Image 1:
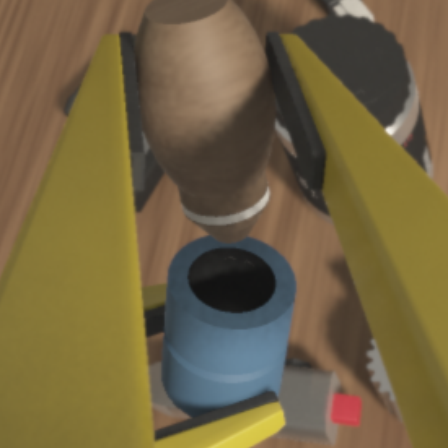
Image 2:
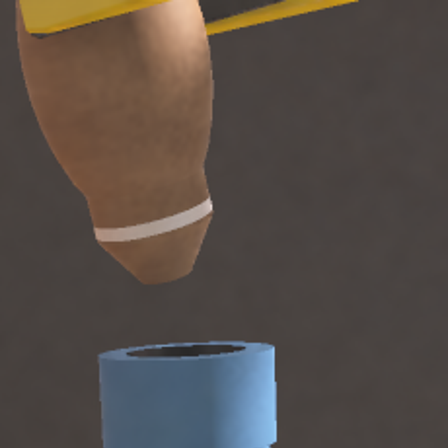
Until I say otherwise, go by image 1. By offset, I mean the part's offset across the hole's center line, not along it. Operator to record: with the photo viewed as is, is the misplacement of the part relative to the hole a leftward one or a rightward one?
Leftward

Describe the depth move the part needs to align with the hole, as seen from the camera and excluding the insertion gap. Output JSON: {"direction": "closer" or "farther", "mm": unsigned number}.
{"direction": "closer", "mm": 1.6}

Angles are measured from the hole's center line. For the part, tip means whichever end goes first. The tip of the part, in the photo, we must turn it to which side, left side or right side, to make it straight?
left

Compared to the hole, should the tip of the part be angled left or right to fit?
Left.

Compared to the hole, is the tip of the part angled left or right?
Right.

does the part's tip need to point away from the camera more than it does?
yes

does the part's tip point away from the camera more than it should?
no
